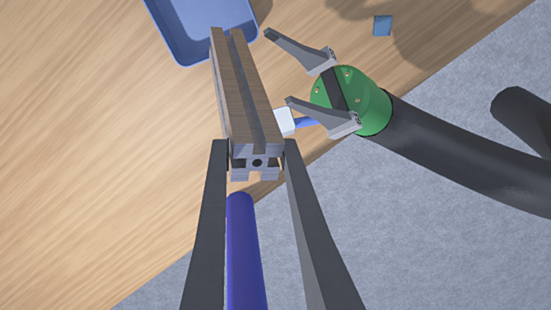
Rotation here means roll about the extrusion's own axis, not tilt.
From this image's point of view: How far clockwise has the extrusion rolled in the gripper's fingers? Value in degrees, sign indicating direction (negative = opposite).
5

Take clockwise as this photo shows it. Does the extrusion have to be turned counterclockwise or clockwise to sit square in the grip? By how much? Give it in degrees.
counterclockwise, 5°

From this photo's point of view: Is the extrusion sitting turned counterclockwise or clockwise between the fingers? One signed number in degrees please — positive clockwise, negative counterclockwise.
5

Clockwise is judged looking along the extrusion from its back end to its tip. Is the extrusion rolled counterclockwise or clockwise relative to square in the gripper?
clockwise
